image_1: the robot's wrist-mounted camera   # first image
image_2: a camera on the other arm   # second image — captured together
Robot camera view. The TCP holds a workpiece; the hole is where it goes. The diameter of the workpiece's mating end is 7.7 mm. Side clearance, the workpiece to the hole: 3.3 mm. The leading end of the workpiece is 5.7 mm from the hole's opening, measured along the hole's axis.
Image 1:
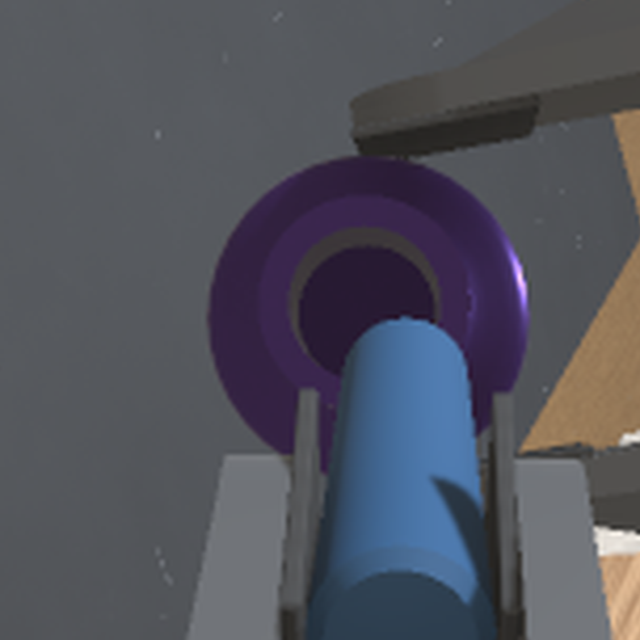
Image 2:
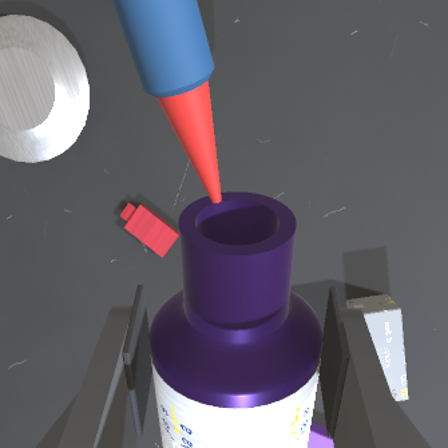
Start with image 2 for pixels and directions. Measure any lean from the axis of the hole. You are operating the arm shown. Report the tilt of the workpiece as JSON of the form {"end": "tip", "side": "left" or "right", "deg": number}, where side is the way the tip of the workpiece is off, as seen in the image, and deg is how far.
{"end": "tip", "side": "right", "deg": 15}

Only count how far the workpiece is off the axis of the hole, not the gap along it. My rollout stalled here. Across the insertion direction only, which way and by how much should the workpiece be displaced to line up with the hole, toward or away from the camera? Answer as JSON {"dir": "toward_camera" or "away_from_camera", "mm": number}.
{"dir": "away_from_camera", "mm": 3}

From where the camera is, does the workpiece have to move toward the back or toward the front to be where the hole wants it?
back

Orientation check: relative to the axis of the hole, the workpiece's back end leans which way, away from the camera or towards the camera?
away

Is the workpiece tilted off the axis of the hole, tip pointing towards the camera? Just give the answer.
yes

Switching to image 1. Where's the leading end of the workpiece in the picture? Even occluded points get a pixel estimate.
(406, 329)

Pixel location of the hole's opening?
(364, 303)

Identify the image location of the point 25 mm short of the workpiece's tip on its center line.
(404, 400)

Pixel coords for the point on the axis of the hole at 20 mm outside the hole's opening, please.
(360, 287)

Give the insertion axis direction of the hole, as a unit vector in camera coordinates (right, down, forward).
[0.02, -0.11, 0.99]

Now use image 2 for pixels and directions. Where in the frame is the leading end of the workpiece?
(216, 200)

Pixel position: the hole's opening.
(237, 221)

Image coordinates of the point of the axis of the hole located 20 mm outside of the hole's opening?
(238, 99)

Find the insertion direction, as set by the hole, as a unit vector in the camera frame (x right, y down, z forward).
[-0.01, 0.70, 0.71]

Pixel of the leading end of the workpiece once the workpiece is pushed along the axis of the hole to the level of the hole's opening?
(217, 232)

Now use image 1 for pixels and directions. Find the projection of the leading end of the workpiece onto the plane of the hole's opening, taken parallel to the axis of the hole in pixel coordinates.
(405, 332)
